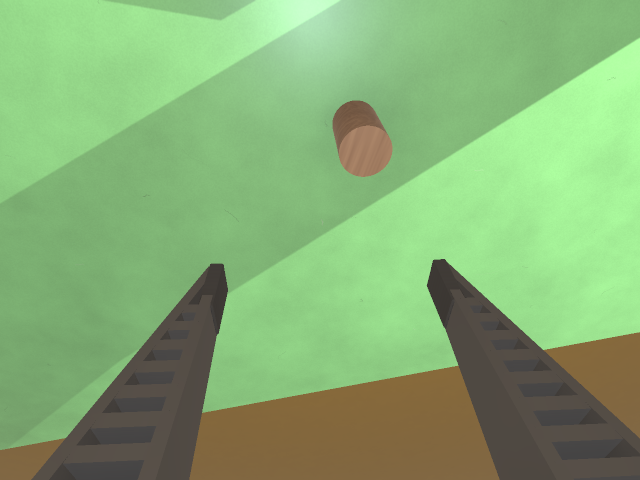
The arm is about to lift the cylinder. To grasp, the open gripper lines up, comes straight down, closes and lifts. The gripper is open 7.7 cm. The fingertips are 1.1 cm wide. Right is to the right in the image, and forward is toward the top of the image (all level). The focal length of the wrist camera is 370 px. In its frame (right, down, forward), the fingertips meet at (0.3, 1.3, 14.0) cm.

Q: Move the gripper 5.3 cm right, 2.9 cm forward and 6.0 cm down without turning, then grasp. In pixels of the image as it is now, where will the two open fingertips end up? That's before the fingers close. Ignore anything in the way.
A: (351, 139) and (513, 139)

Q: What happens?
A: A finger hits the cylinder on the way in.
